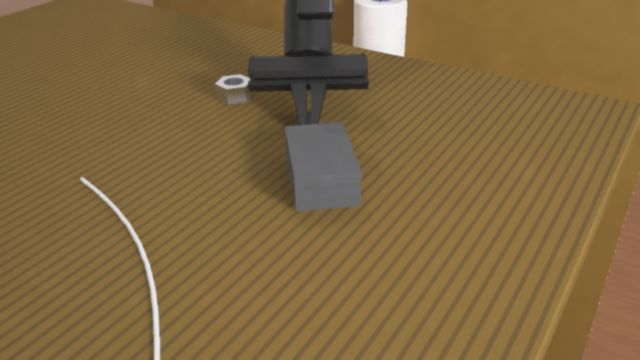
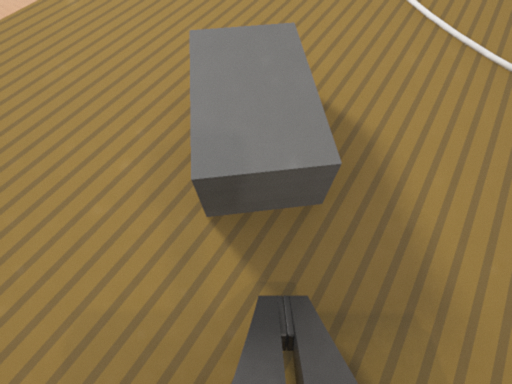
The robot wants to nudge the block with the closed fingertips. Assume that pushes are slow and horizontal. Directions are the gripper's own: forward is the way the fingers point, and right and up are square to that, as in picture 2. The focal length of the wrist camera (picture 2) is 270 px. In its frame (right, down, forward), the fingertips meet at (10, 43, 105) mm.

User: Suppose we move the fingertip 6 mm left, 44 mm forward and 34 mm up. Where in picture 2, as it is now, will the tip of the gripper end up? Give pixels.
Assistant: (265, 179)

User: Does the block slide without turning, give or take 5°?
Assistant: Yes.

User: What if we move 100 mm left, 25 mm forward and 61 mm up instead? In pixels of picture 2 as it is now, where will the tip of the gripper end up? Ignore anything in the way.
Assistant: (22, 130)

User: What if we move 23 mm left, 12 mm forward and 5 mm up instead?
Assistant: (226, 270)

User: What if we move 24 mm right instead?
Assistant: (344, 302)
